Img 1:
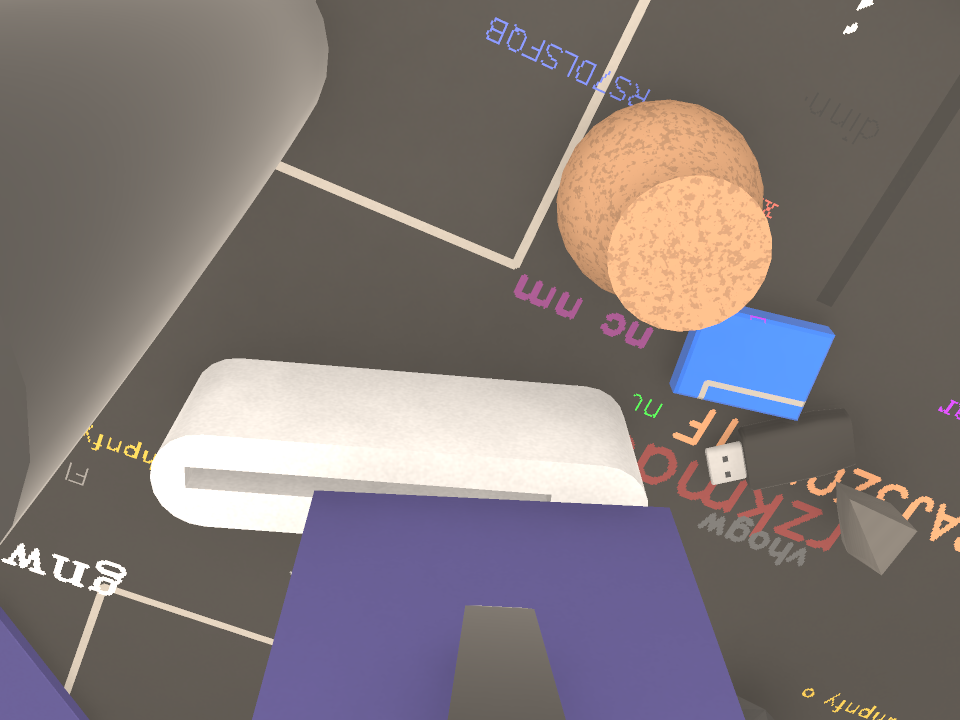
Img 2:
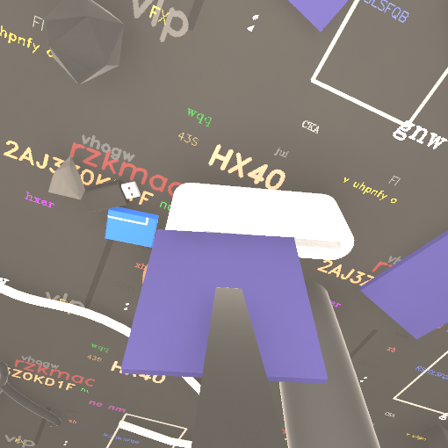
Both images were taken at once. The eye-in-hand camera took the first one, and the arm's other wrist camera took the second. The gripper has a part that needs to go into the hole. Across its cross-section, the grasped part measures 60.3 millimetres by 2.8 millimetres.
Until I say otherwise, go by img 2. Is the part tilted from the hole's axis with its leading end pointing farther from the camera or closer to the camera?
closer
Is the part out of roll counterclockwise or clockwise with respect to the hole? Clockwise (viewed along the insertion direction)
counterclockwise
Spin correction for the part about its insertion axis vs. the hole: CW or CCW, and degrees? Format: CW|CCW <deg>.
CW 2
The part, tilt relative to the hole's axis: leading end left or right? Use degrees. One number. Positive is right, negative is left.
1
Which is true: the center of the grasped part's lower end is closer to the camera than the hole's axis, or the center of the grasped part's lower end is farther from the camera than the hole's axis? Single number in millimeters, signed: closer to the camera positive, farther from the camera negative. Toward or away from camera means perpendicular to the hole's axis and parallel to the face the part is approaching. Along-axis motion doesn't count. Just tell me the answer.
5
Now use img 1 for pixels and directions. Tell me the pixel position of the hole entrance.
[369, 491]
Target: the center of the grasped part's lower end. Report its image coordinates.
[492, 505]
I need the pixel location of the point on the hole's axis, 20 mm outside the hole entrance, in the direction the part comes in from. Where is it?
[356, 564]
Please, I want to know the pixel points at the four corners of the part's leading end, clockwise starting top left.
[314, 489], [669, 506], [667, 520], [314, 503]
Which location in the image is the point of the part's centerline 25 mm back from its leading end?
[496, 595]
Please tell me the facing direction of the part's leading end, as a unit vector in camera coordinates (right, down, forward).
[-0.01, -0.39, 0.92]
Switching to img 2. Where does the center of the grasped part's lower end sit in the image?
[225, 235]
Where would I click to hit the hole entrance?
[272, 240]
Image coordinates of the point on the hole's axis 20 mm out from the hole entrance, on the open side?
[278, 270]
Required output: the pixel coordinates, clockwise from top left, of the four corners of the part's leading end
[157, 228], [293, 237], [292, 241], [157, 233]
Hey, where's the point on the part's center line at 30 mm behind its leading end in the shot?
[225, 285]
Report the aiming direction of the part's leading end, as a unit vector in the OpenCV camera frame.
[0.01, -0.53, 0.84]
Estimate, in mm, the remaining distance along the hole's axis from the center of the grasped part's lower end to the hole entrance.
0 mm
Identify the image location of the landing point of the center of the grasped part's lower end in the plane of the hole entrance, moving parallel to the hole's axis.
[225, 235]
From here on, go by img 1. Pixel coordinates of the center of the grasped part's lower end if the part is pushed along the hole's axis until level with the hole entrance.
[492, 504]
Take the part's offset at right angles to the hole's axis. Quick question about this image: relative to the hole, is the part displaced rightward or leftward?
It's displaced rightward.
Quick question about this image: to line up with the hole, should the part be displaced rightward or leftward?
It should be displaced leftward.
